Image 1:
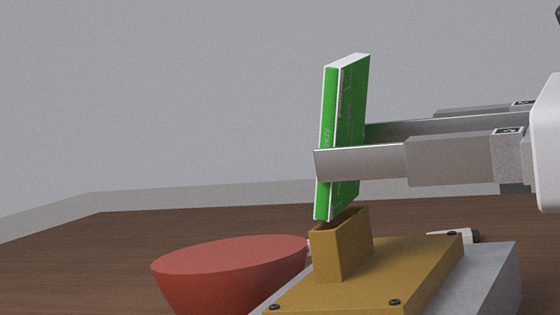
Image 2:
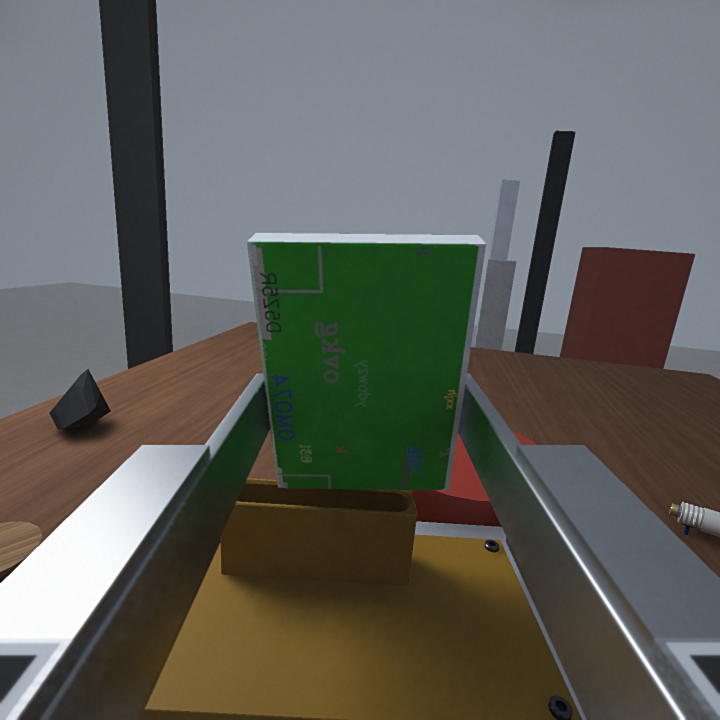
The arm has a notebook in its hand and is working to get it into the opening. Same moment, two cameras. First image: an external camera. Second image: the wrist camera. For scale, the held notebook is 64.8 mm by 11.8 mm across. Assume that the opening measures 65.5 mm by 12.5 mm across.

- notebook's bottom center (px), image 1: (336, 206)
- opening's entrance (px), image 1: (339, 217)
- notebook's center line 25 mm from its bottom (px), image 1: (339, 167)
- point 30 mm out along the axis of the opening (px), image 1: (332, 168)
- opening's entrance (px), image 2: (321, 495)
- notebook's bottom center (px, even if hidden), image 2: (362, 479)
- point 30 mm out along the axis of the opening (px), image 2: (325, 420)
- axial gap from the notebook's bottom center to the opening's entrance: 4.3 mm
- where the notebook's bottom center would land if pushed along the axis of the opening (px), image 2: (361, 489)
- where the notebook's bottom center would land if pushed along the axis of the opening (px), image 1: (337, 213)
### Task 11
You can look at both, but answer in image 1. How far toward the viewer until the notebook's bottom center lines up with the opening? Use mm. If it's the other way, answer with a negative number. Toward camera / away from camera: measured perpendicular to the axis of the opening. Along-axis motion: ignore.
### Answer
16.1
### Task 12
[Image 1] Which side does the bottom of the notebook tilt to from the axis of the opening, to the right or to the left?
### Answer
left
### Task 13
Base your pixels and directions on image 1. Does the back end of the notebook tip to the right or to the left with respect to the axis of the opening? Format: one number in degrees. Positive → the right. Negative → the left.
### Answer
12
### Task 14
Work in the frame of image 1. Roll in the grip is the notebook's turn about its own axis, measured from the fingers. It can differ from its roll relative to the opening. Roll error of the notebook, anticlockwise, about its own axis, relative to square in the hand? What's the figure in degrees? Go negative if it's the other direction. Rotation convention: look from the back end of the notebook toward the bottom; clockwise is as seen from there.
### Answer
-1
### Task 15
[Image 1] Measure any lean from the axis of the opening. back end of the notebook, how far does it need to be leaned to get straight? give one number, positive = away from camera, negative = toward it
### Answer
+8°
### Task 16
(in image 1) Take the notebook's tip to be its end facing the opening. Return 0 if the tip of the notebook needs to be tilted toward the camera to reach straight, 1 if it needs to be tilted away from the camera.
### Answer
0
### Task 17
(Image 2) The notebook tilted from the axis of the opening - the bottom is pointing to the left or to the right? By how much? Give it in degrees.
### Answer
right, 4°
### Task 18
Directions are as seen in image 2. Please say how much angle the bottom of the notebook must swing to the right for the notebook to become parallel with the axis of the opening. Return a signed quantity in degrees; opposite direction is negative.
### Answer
-4
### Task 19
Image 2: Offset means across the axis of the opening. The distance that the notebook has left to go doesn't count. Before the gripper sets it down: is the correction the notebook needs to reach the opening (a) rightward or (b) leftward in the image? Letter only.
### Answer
b
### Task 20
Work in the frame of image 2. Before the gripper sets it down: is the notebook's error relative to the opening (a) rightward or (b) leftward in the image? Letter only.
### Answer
a
